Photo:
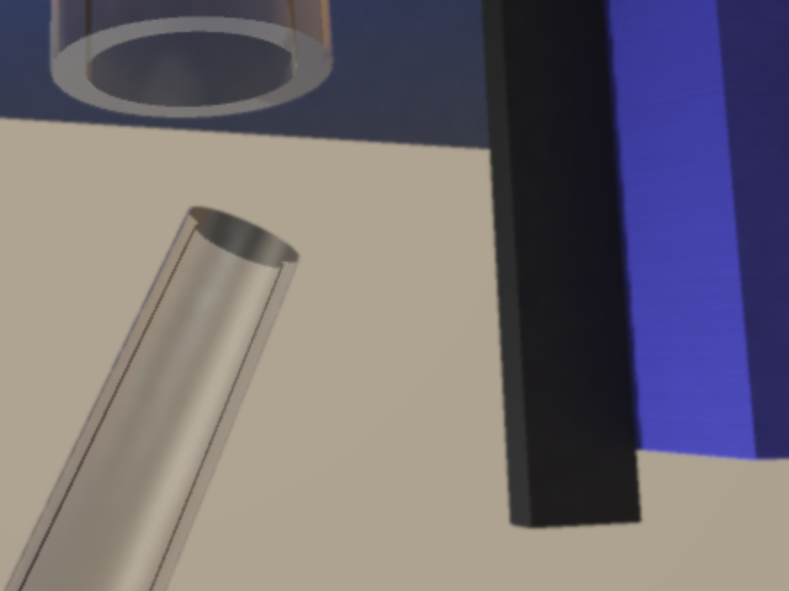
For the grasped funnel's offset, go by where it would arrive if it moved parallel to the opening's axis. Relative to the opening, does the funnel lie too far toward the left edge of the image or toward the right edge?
It lies too far toward the right edge.
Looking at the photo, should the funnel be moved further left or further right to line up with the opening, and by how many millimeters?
Further left, 3 mm
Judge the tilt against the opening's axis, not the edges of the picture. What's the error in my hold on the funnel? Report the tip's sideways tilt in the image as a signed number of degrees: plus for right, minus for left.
25°
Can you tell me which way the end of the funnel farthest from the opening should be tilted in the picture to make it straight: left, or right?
Right
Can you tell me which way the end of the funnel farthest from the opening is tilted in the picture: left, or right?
Left
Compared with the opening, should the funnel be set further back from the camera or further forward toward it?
Further forward
